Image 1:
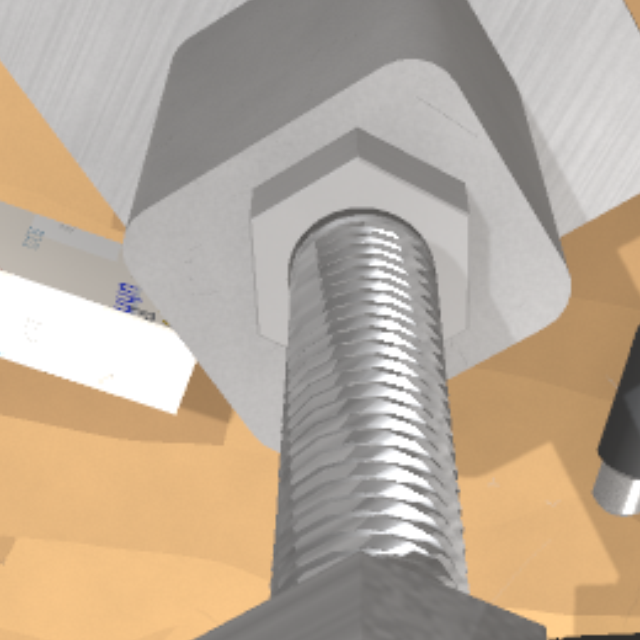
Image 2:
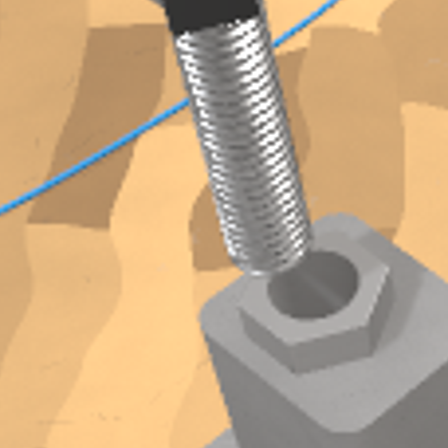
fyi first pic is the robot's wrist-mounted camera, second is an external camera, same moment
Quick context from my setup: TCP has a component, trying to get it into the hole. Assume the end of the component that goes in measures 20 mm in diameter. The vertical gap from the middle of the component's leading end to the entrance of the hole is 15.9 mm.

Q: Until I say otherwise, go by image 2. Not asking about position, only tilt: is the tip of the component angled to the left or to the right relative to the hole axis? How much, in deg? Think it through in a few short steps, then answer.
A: Tip at (271, 246)
50 mm back along its center line: (234, 90)
If it were straight, that would be at (230, 90)
The difference has a component of 3.6 px to the right
At about 4.87 px/mm, that's 3.6 / 4.87 = 0.7 mm
Its tail end leans asin(0.7 / 50) = 1° that way, so its tip points to the left
=> 1° left
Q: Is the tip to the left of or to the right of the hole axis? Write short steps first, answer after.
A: Tip at (271, 246), hole at (313, 284)
Gap along the axis ≈ 15.9 mm
Pushed straight in, it lands at (282, 291)
Its miss has a component of 31.7 px to the left
Scale that way ≈ 4.35 px/mm
Offset = 31.7 / 4.35 = 7.3 mm
=> Left
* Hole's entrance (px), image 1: (361, 276)
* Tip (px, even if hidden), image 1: (364, 278)
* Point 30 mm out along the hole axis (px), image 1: (364, 376)
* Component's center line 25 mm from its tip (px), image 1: (365, 369)
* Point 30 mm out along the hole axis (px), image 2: (293, 198)
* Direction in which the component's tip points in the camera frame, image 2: [-0.02, 0.66, 0.75]
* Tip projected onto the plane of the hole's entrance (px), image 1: (362, 230)
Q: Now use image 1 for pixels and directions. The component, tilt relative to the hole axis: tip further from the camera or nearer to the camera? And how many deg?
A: 1° nearer
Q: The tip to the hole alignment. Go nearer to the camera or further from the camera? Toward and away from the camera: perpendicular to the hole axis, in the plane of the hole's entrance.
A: Further
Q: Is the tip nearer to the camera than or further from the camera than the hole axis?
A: Nearer
